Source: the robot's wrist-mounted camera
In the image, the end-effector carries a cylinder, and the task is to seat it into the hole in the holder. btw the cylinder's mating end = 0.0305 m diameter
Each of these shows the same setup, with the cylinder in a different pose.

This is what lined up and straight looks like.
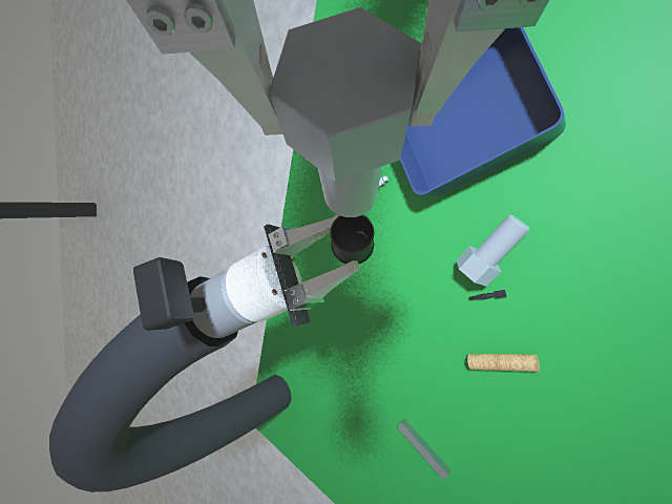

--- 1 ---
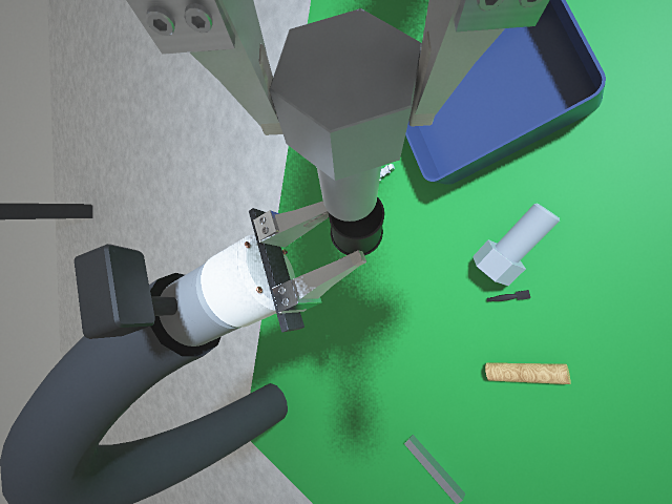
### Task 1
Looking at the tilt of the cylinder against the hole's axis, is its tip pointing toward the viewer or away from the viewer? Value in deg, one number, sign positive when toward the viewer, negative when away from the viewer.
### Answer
2
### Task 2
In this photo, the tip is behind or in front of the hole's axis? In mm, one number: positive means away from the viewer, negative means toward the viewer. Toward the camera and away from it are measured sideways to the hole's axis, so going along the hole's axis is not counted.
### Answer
4
